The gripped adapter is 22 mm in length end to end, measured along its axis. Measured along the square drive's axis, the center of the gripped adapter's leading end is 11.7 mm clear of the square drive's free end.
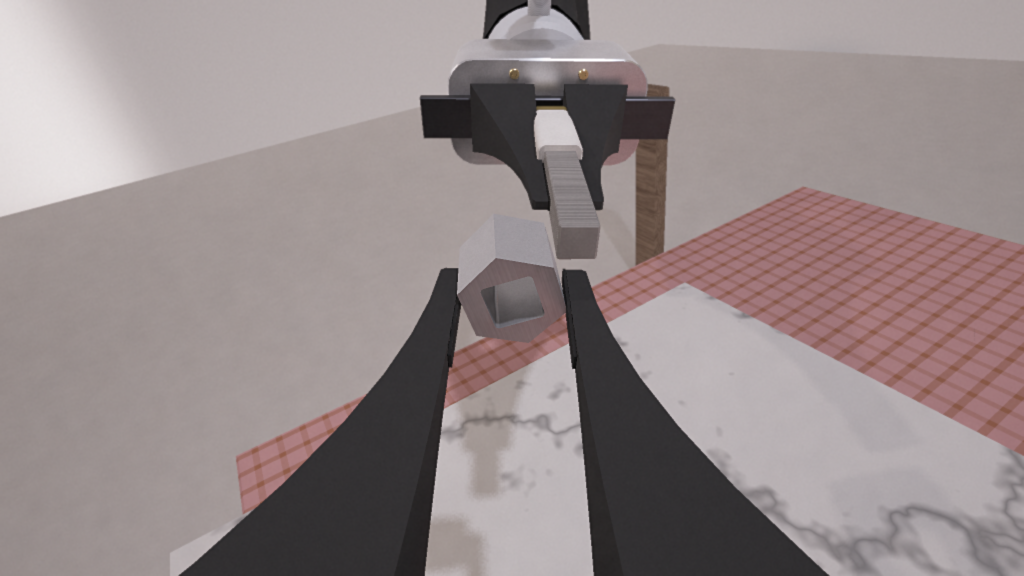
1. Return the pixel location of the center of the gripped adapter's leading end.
(508, 255)
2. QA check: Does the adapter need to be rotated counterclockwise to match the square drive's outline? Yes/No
No
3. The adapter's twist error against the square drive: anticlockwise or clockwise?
The twist error is anticlockwise.
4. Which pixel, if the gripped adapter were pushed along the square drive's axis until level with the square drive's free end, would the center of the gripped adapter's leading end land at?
(508, 234)
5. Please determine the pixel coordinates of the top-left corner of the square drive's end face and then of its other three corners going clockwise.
(561, 227), (598, 227), (594, 258), (559, 258)
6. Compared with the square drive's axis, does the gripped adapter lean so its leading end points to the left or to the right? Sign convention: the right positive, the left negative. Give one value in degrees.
-2.1
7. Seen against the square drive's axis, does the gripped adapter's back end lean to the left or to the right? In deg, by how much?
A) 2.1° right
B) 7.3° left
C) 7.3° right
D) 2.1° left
A
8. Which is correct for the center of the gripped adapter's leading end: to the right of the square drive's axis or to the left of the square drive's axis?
Left
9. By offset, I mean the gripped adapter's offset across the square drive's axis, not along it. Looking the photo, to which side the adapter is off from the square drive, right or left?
Left
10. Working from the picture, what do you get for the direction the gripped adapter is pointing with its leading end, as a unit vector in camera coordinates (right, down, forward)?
[-0.06, -0.59, 0.81]
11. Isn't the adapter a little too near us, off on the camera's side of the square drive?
Yes
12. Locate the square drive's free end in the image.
(578, 243)
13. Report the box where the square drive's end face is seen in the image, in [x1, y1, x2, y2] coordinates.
[559, 227, 598, 258]
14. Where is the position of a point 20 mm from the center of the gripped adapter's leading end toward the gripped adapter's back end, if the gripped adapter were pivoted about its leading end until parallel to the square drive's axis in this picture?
(509, 298)
